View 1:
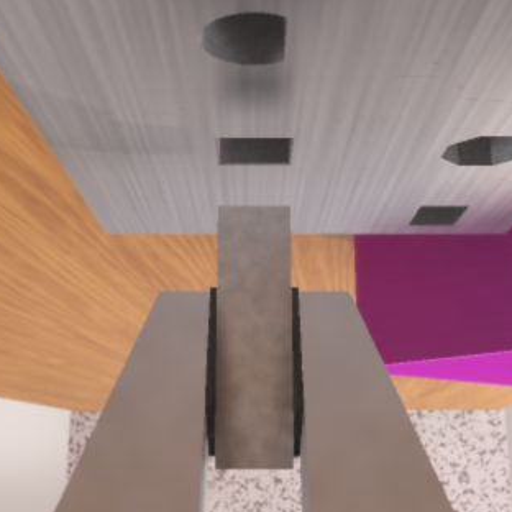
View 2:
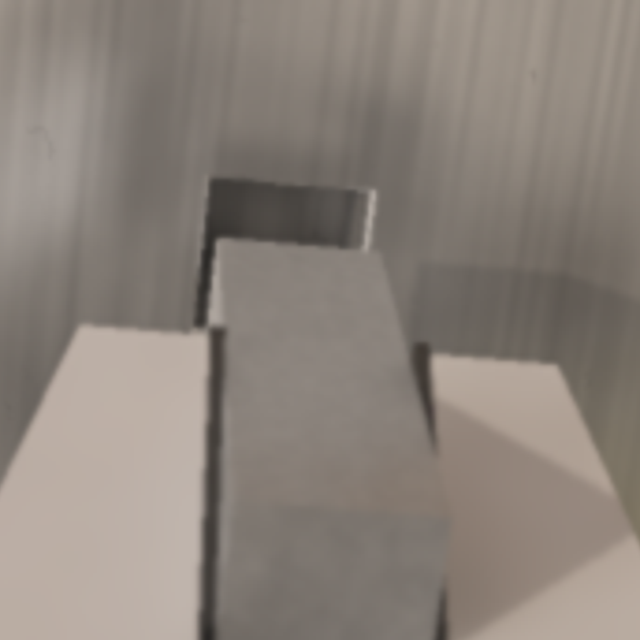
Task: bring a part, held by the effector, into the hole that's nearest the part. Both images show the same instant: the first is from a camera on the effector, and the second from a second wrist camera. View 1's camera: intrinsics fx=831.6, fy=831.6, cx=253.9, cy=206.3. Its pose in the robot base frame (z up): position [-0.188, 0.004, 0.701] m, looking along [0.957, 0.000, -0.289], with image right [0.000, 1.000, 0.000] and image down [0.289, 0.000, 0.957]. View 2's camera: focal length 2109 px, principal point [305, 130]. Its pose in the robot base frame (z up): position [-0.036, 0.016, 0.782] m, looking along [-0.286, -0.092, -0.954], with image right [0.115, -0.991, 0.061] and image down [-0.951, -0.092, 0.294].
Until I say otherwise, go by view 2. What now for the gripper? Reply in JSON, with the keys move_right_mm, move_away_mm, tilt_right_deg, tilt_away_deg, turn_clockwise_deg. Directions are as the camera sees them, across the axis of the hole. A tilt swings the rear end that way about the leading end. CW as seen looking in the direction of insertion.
{"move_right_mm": 0.0, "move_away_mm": -0.1, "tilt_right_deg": 0, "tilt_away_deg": 0, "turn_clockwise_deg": 0}
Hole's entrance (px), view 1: [254, 151]
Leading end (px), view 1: [254, 216]
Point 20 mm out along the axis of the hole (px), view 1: [254, 296]
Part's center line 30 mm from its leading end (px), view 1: [254, 450]
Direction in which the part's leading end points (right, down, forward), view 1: [0.00, -0.96, 0.29]
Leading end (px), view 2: [289, 320]
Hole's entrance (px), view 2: [281, 262]
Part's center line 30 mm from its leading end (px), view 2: [326, 582]
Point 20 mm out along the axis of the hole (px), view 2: [301, 397]
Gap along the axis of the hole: 9.2 mm
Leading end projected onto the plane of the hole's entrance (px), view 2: [281, 263]
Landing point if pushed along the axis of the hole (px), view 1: [254, 151]
